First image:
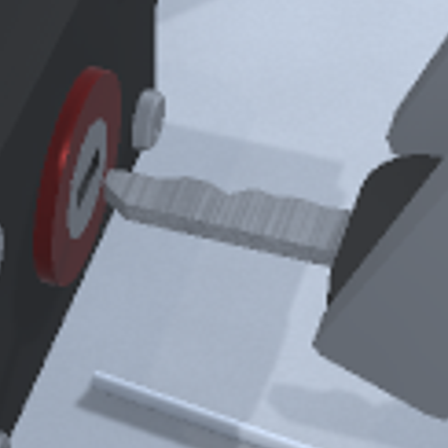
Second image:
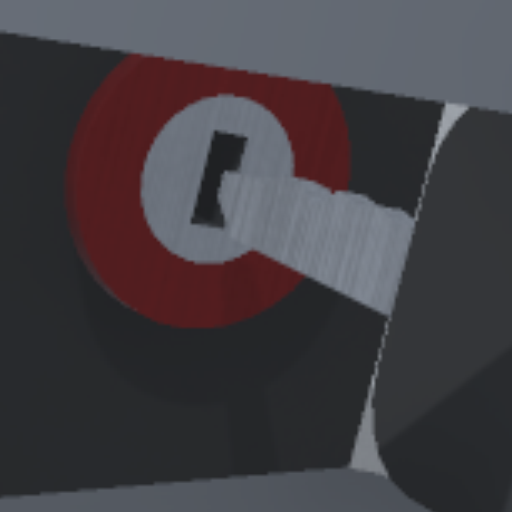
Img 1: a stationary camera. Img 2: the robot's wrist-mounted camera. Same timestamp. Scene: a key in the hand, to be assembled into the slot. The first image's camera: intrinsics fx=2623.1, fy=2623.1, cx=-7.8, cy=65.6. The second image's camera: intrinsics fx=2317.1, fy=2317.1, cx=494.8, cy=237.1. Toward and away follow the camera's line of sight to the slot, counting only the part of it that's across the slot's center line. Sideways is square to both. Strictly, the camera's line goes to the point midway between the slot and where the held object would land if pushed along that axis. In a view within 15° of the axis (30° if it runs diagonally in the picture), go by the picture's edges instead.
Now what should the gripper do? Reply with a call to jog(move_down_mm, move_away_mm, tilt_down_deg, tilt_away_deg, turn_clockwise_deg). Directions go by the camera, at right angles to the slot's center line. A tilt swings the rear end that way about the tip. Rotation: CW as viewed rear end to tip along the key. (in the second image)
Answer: jog(0.1, -0.1, 0, 0, 0)
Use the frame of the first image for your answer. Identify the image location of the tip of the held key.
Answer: [106, 184]
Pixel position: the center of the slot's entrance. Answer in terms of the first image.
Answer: [87, 178]
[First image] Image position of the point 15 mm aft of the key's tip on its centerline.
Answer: [252, 217]
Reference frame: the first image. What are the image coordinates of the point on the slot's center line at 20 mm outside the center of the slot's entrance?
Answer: [282, 223]
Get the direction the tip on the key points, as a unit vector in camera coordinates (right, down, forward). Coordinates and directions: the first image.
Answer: [-0.94, -0.21, 0.27]
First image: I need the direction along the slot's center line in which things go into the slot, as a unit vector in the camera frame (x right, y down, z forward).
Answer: [-0.94, -0.21, 0.27]
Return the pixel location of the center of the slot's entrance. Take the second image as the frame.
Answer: [218, 180]
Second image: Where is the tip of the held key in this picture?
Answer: [234, 186]
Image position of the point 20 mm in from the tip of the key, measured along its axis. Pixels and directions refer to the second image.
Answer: [386, 257]
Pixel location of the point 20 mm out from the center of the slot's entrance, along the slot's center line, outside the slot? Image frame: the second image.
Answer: [368, 249]
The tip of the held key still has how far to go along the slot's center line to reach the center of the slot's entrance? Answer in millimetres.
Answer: 2.0 mm
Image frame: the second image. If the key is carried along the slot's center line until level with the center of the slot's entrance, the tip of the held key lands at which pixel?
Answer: [220, 180]
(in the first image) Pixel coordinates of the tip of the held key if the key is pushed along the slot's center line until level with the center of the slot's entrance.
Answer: [87, 179]
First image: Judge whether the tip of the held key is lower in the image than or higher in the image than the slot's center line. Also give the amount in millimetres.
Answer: lower, 0.1 mm
